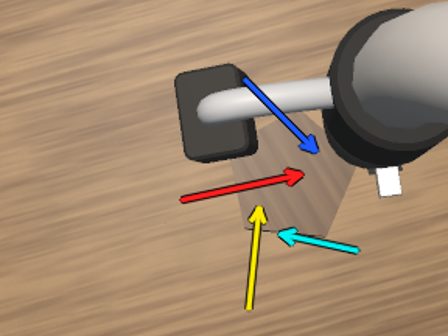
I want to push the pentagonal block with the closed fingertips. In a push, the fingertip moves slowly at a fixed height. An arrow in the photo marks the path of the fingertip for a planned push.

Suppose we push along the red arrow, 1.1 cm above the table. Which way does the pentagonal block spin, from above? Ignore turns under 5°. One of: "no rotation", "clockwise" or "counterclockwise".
no rotation
